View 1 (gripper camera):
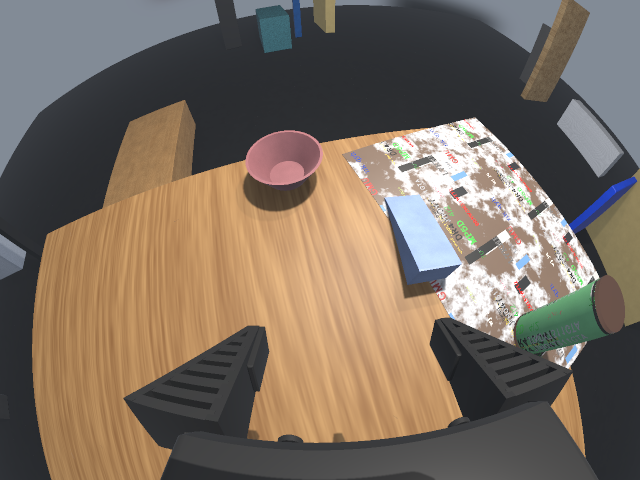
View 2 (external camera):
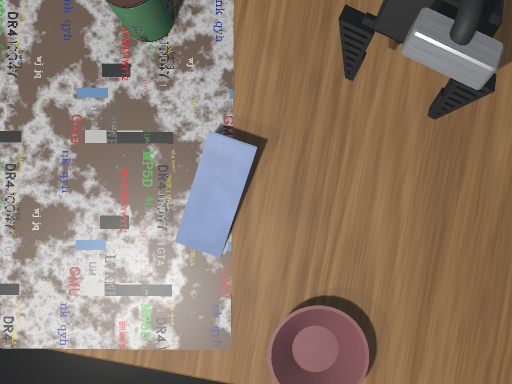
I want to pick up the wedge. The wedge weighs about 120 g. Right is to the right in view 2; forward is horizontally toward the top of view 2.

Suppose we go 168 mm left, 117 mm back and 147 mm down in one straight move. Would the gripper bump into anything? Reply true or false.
false
